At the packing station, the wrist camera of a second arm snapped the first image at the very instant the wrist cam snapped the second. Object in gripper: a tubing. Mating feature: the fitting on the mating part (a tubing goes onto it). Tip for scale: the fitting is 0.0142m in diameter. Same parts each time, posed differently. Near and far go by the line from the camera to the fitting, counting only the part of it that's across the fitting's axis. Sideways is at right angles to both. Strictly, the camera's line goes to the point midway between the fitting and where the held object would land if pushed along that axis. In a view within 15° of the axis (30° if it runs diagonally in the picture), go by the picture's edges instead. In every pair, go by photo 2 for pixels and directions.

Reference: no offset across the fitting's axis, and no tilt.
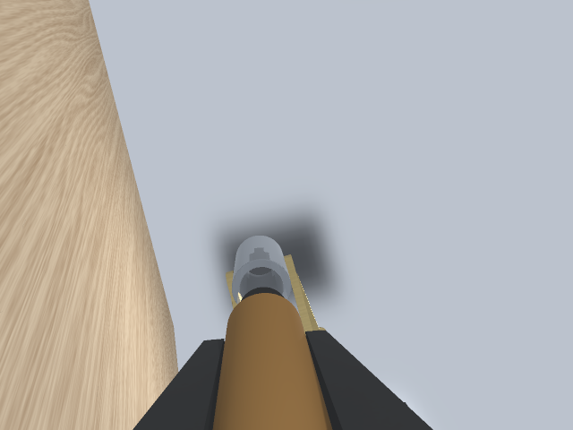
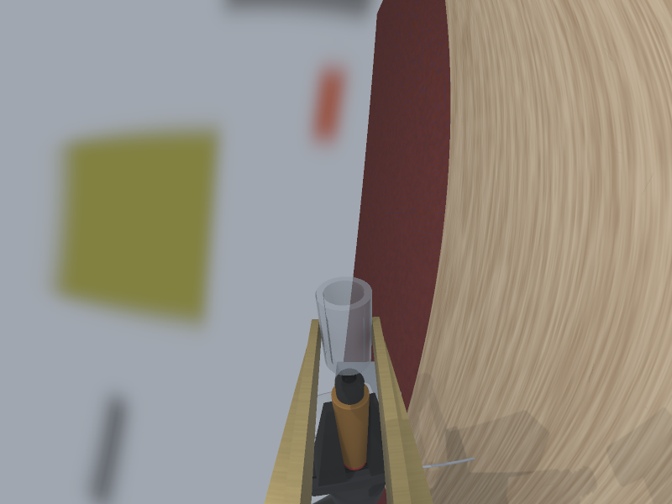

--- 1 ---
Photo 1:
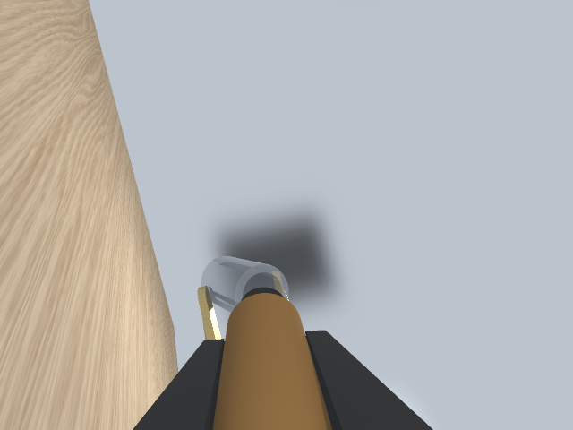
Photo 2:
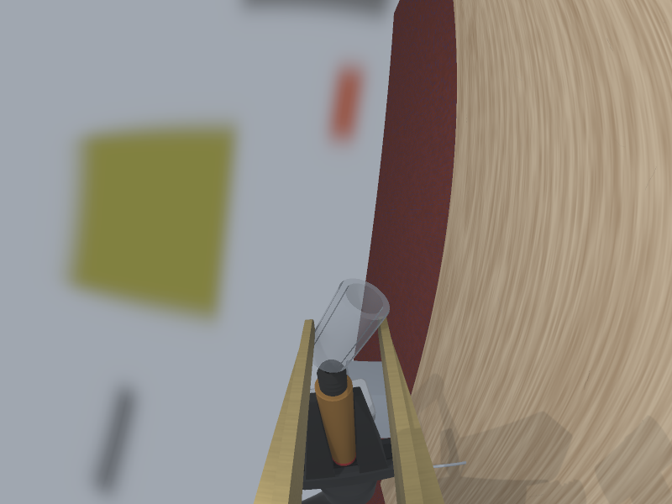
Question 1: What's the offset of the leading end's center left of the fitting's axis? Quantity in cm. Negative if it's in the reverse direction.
0.03

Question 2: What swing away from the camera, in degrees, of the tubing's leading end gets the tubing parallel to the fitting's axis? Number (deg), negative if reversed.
-9
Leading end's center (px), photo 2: (328, 353)
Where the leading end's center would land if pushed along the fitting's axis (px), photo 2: (330, 371)

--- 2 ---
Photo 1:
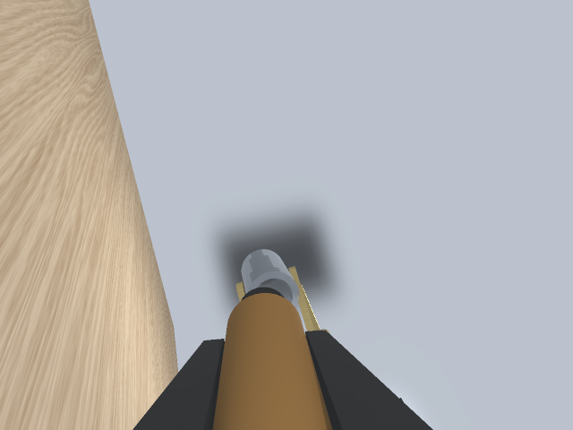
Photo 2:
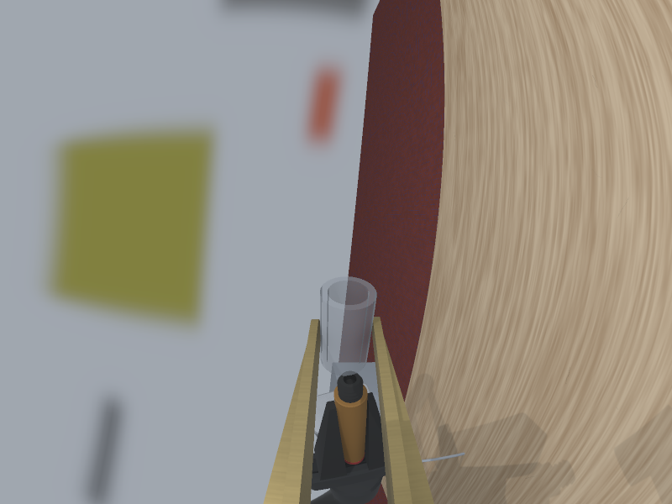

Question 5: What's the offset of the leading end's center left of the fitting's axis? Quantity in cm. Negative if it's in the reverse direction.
0.24

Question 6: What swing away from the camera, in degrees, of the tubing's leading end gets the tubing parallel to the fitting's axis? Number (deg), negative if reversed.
0
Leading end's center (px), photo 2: (343, 357)
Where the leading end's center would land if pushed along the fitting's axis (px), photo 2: (346, 395)

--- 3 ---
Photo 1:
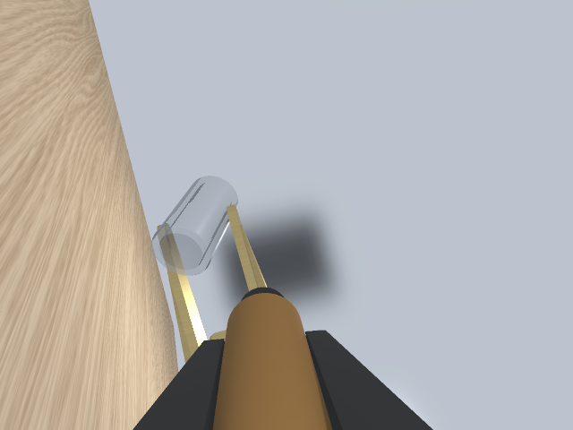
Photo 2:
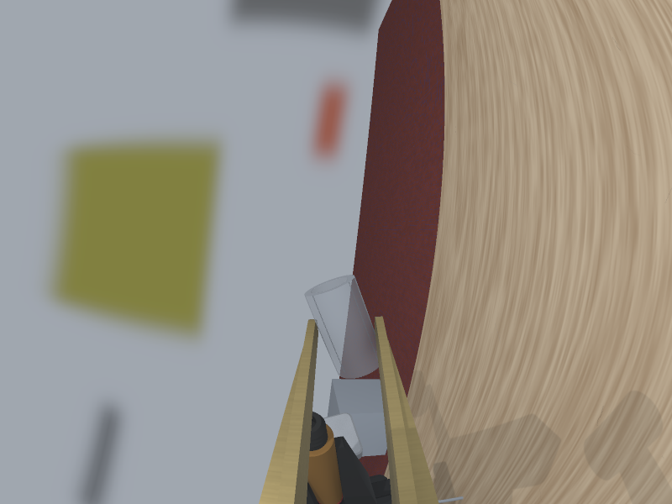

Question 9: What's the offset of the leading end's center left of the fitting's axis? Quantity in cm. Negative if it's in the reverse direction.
-2.33

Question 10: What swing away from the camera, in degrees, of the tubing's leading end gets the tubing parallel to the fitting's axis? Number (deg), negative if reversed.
20
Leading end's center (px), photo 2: (360, 364)
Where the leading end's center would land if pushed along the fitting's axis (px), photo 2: (360, 384)

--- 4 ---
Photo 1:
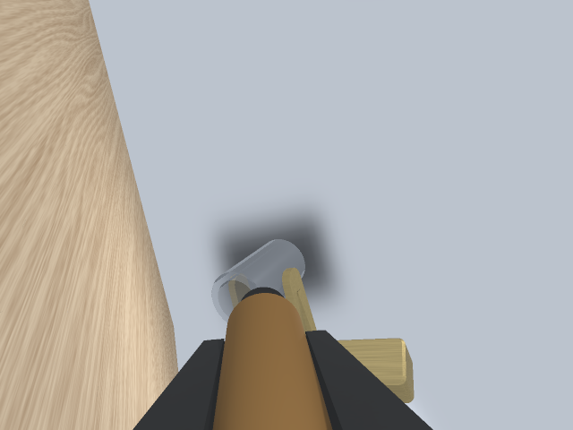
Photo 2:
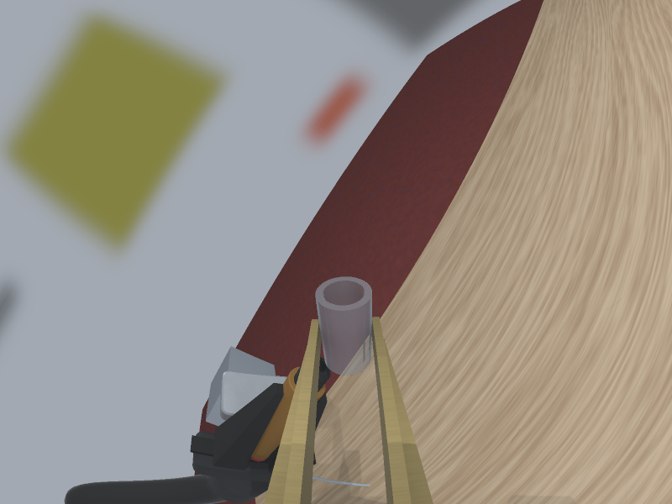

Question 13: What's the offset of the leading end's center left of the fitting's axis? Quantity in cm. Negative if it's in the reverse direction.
-0.81

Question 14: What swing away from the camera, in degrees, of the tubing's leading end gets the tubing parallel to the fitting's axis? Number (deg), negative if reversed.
-15
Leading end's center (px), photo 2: (347, 357)
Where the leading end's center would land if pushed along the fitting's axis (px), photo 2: (336, 372)

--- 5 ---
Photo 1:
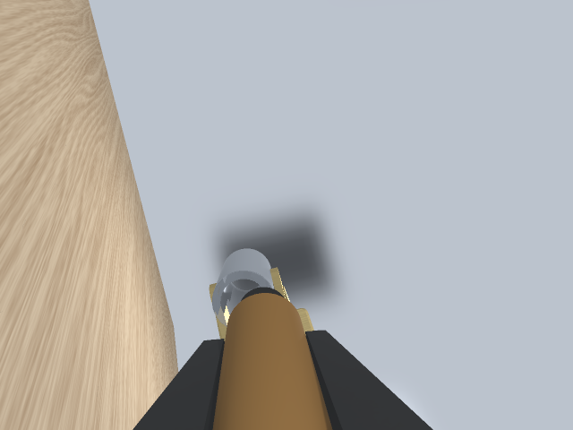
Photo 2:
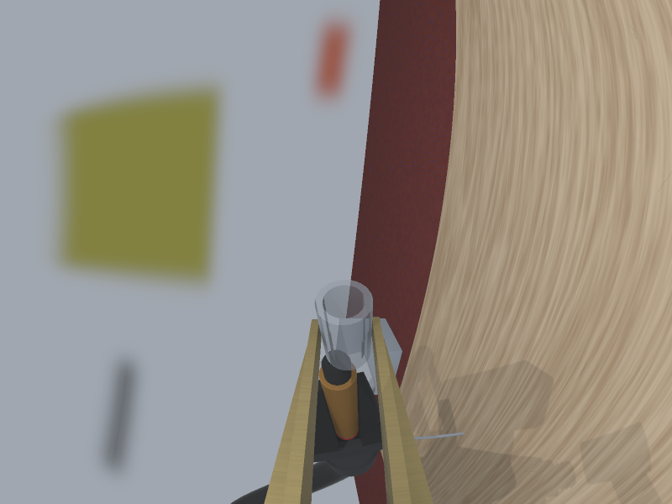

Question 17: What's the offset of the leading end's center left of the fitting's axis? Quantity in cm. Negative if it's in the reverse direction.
-0.60

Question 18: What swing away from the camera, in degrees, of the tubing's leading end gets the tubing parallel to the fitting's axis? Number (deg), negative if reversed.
-4
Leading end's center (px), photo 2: (348, 350)
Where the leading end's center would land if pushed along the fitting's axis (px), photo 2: (348, 359)
